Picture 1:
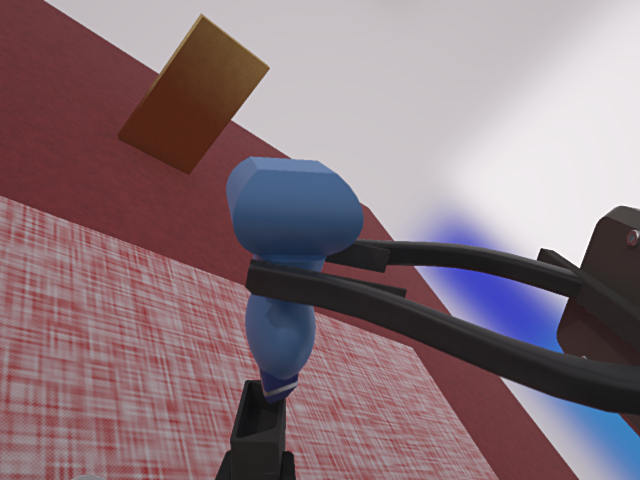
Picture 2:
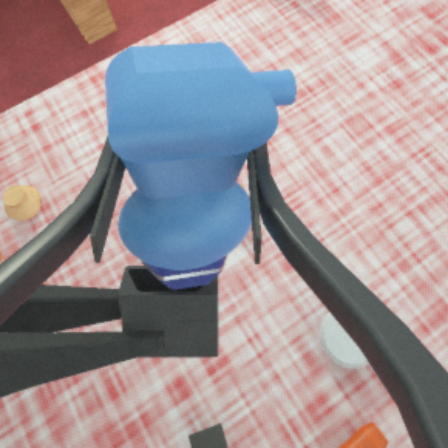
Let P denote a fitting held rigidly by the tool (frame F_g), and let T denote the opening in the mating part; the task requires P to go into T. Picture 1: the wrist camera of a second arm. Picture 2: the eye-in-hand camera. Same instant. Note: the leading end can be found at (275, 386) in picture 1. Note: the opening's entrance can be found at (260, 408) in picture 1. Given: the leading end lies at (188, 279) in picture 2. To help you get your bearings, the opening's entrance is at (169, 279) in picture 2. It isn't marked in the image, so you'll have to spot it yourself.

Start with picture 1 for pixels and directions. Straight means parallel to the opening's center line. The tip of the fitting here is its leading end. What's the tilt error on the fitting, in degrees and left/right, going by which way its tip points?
3° left
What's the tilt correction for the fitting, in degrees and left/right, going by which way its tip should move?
3° right
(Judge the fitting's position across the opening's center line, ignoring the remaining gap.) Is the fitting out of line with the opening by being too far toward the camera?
No
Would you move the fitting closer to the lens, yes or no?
Yes
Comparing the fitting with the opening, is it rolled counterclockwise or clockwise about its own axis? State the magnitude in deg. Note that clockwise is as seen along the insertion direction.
Counterclockwise, 13°
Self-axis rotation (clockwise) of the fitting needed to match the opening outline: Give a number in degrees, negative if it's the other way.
13
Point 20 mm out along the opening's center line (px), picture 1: (260, 344)
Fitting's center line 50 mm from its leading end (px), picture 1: (287, 219)
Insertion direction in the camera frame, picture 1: [-0.03, 0.96, 0.29]
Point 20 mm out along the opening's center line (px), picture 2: (166, 221)
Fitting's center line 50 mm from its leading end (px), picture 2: (184, 116)
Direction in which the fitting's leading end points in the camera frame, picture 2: [-0.01, 0.89, 0.46]
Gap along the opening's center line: 3 mm
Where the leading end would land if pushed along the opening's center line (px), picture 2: (189, 288)
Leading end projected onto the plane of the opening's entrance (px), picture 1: (275, 396)
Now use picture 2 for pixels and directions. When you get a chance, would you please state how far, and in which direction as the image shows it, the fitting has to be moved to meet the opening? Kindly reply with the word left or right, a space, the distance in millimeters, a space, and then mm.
left 5 mm
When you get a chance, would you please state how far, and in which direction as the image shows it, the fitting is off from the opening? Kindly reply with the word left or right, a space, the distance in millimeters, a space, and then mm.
right 5 mm
